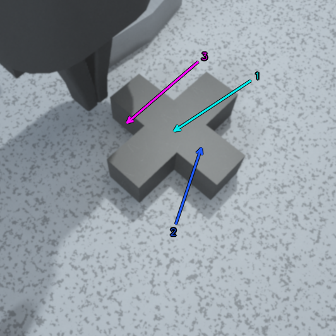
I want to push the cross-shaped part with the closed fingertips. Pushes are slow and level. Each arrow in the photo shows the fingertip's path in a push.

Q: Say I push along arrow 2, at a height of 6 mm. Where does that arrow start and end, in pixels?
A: From [175, 223] to [201, 148]

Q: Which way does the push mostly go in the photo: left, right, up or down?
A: up

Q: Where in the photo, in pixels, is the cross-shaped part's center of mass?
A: [173, 135]

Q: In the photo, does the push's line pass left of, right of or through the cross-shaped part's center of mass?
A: Right of it

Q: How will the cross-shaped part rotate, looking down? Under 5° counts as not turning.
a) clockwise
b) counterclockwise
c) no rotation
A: b
